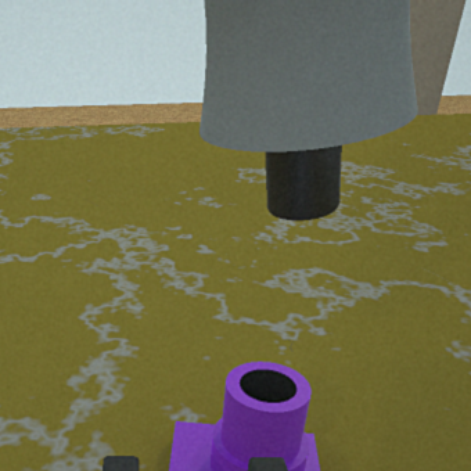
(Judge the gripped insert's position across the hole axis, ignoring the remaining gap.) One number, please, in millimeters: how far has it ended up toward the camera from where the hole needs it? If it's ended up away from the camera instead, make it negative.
+7 mm
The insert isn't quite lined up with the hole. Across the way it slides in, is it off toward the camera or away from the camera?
toward
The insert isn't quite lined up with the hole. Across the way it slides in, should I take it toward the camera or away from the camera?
away
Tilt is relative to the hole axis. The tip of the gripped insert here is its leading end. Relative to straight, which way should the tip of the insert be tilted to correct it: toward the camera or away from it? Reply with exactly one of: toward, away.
toward
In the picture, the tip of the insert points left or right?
right
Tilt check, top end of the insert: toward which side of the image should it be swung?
Right
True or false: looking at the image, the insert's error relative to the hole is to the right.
True
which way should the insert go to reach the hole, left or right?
left
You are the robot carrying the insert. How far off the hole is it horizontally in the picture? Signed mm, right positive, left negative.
+2 mm
